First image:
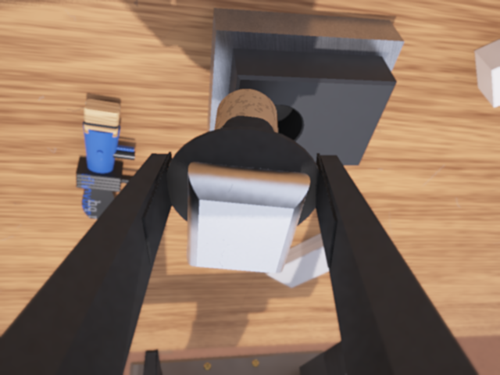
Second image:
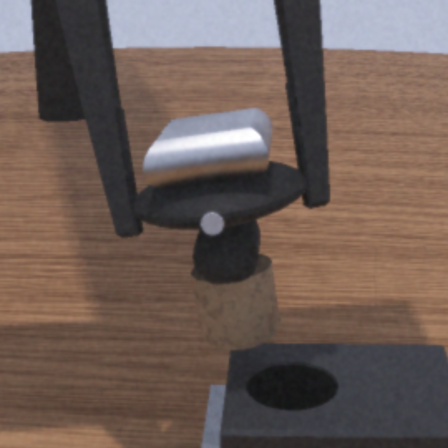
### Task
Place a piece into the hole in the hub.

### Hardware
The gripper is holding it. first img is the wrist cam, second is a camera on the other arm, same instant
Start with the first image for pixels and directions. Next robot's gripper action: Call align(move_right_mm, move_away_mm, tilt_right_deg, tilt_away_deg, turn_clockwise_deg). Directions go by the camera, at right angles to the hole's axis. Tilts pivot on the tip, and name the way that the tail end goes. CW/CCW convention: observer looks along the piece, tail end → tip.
align(9.7, 18.6, 7, 6, 0)
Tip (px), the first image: (246, 111)
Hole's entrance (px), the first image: (274, 129)
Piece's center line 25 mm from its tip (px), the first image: (245, 153)
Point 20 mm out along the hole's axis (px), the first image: (281, 161)
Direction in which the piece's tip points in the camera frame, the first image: [0.02, -0.70, 0.71]
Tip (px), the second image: (242, 334)
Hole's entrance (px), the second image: (291, 384)
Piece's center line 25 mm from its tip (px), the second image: (229, 254)
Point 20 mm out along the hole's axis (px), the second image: (292, 321)
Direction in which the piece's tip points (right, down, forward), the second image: [0.13, 0.91, 0.40]
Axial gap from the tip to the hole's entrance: 7.8 mm
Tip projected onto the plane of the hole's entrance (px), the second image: (242, 357)
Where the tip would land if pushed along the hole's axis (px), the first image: (244, 99)

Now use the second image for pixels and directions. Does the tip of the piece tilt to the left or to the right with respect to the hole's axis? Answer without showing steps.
Right

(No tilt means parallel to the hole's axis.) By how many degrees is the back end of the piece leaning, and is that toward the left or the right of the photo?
8°, toward the left.
